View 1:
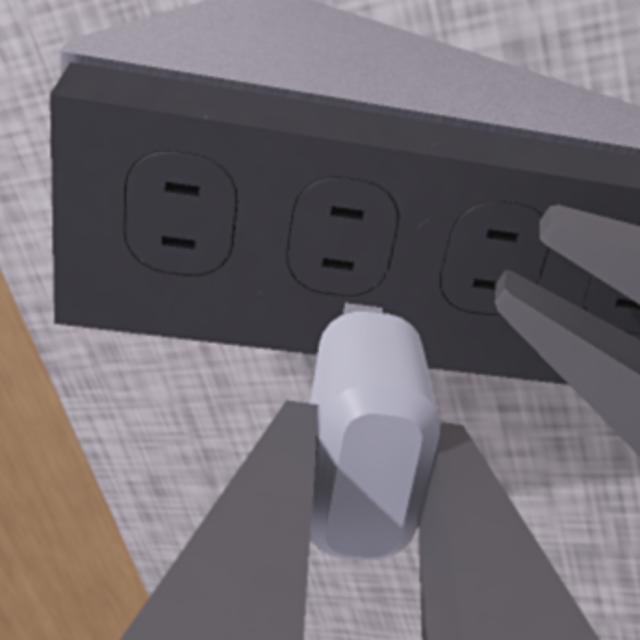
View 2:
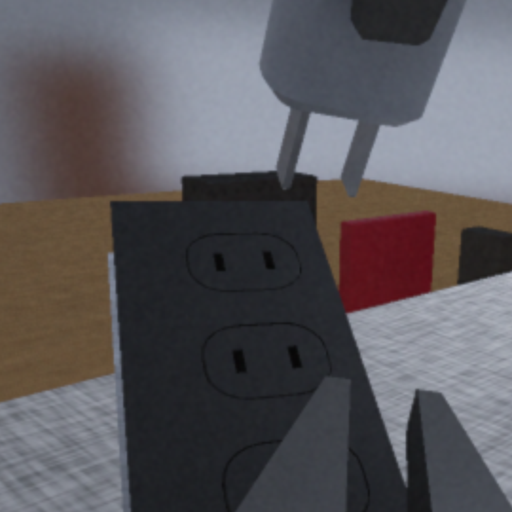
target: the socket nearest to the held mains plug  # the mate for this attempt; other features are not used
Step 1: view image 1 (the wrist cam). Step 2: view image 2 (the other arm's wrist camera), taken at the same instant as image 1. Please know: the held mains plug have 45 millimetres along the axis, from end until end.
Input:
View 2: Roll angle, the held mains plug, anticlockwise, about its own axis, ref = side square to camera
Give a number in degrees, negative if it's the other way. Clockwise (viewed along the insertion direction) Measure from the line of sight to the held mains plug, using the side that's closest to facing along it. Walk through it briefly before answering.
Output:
Across its tip, its midline runs from (278, 179) to (351, 188)
Square to the camera, that would run from (278, 171) to (352, 196)
So it's rolled about 21° anticlockwise
Answer: 21
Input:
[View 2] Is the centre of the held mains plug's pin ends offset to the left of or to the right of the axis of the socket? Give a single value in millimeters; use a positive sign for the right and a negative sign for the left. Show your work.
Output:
Tip at (315, 184), socket at (267, 358)
Gap along the axis ≈ 48.0 mm
Pushed straight in, it lands at (291, 358)
Its miss has a component of 23.4 px to the right
Scale that way ≈ 4.38 px/mm
Offset = 23.4 / 4.38 = 5.3 mm
Answer: 5.3
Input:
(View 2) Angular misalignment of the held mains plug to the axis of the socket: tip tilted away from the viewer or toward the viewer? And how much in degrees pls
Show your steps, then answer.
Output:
If it were straight, the held mains plug would be seen about 57° from end-on
It's seen about 60° from end-on
Its back end leans 60 - 57 = 3° away from the viewer, so its tip points toward the viewer
Answer: toward, 3 degrees
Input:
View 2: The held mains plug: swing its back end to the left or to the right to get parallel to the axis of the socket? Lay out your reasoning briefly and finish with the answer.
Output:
Tip at (315, 184)
20 mm back along its center line: (345, 83)
If it were straight, that would be at (329, 82)
The difference has a component of 15.6 px to the right
At about 6.04 px/mm, that's 15.6 / 6.04 = 2.6 mm
Its back end leans asin(2.6 / 20) = 7° that way, so its tip points to the left
Answer: left
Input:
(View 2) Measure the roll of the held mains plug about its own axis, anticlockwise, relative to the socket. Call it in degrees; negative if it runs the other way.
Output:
0
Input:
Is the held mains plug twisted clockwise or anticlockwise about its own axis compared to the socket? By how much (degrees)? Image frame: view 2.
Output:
0 degrees
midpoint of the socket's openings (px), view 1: (342, 239)
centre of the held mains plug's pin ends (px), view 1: (356, 341)
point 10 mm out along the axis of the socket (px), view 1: (343, 261)
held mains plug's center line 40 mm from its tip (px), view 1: (370, 469)
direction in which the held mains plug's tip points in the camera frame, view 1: [-0.09, -0.47, 0.88]
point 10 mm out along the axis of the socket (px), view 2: (270, 328)
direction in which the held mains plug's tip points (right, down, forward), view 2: [-0.33, 0.69, 0.64]
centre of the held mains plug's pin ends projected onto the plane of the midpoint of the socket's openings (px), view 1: (348, 217)
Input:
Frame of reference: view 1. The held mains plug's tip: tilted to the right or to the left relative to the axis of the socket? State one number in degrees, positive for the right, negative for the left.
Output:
-1
